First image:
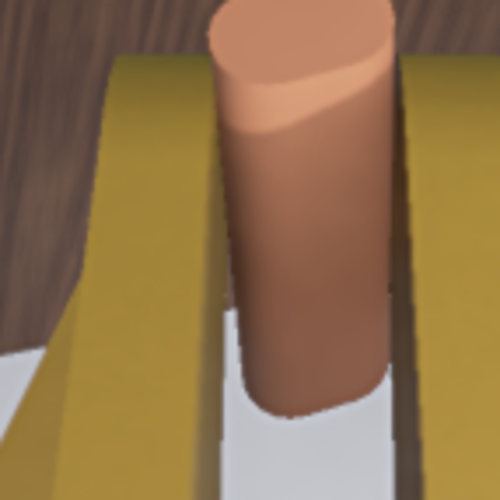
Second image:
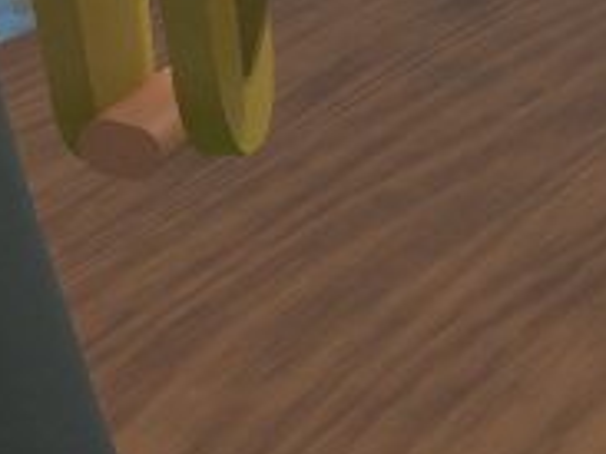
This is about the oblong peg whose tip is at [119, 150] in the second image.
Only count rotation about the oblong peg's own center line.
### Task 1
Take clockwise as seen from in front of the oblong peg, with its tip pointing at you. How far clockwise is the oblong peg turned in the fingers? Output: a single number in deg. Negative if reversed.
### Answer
17
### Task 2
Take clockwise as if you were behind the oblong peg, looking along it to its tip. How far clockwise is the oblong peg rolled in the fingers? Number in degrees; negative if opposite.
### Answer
-17
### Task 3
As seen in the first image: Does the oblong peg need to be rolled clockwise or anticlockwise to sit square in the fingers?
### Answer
Clockwise
